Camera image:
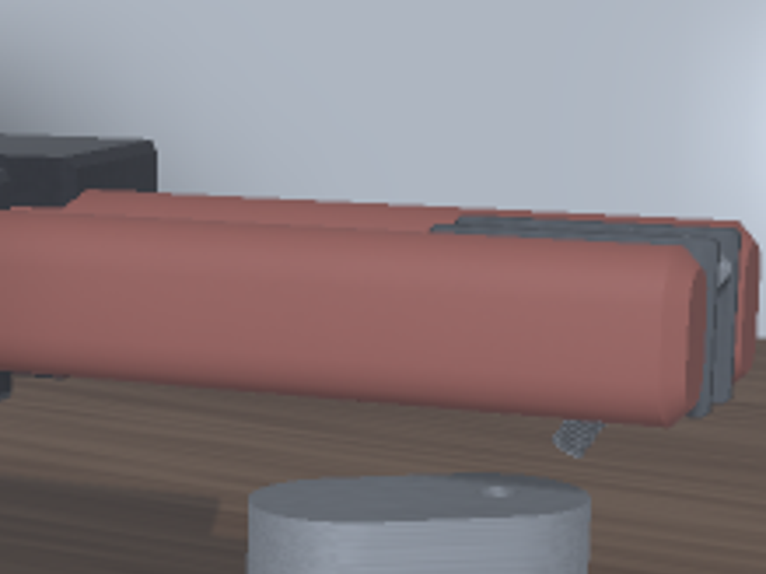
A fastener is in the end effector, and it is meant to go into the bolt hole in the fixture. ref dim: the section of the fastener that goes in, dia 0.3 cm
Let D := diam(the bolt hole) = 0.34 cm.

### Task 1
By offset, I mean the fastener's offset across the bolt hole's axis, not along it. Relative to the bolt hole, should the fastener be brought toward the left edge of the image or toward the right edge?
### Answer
It should be brought toward the left edge.
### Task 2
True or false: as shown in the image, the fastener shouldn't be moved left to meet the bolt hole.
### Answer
False
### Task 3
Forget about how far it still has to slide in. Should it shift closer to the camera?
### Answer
No
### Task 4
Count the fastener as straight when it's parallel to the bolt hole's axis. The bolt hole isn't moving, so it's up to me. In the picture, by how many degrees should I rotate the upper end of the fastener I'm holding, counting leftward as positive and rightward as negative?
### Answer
32°
